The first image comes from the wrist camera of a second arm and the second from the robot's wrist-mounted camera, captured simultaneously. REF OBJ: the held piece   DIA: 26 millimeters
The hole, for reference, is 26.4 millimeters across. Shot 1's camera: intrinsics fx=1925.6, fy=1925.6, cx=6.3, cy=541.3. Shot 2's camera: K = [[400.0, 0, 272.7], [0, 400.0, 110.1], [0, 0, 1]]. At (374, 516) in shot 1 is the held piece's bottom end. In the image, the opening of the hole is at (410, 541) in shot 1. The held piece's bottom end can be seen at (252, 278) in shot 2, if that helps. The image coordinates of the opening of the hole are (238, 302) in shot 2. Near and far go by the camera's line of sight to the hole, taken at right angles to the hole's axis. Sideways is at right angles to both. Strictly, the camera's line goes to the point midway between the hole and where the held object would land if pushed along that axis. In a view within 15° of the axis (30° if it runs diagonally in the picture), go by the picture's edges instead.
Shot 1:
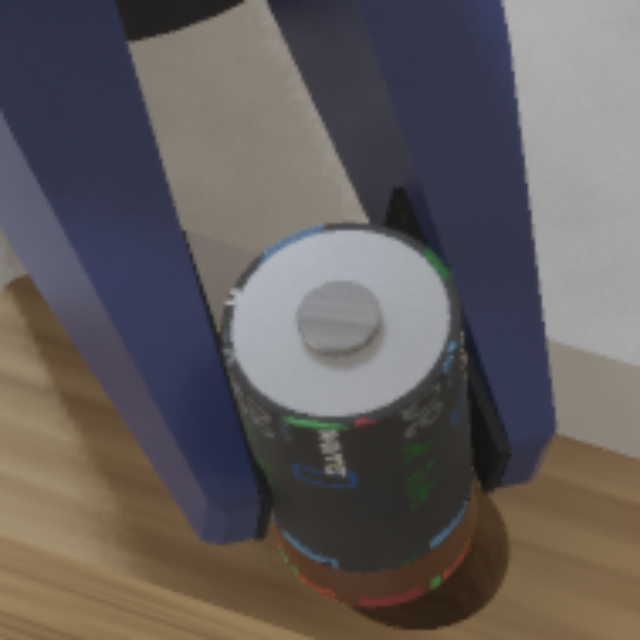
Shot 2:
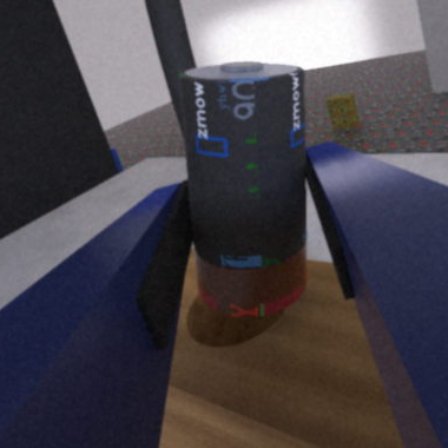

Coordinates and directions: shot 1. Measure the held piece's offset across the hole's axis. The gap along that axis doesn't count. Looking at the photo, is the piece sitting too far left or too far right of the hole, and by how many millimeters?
Too far left, 5 mm
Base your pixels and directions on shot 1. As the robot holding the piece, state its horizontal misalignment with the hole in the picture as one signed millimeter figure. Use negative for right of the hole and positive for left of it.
+5 mm
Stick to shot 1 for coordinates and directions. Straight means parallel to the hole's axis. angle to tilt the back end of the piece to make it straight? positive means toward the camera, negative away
-7°
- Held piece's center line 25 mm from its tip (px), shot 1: (358, 428)
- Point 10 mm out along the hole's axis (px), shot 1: (422, 505)
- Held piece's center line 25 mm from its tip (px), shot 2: (247, 181)
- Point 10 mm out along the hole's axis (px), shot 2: (226, 267)
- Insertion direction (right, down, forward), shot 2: [0.26, 0.94, 0.23]
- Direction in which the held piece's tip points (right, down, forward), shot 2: [0.03, 0.97, 0.24]
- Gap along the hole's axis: 6 mm
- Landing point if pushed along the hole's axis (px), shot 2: (259, 300)
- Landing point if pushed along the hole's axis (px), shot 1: (367, 539)
